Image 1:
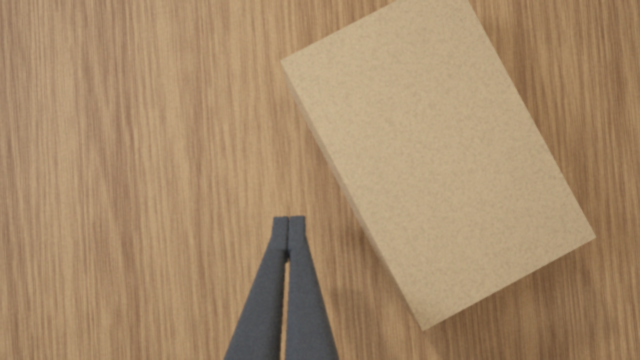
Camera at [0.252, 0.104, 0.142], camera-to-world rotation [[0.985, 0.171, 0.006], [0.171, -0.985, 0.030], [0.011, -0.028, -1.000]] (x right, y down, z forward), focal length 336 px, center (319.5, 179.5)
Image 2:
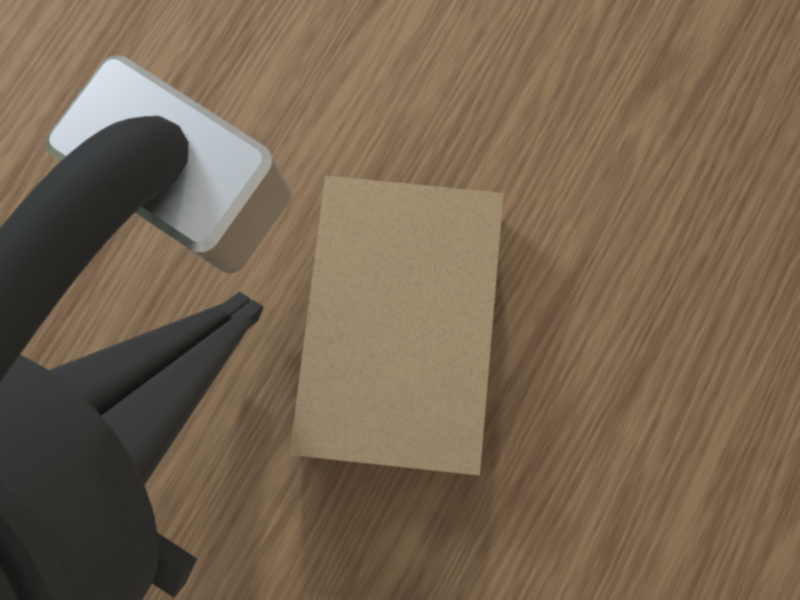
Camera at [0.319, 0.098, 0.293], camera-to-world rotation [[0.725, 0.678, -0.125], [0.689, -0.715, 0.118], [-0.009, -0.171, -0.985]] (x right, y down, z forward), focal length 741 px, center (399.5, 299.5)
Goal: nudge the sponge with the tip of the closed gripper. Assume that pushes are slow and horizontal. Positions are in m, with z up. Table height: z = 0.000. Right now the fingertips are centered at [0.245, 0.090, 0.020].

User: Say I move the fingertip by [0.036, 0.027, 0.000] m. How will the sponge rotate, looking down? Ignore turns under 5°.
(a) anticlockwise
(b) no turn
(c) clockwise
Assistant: b

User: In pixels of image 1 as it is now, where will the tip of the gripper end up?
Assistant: [399, 164]

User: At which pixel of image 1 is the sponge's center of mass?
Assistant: [424, 153]
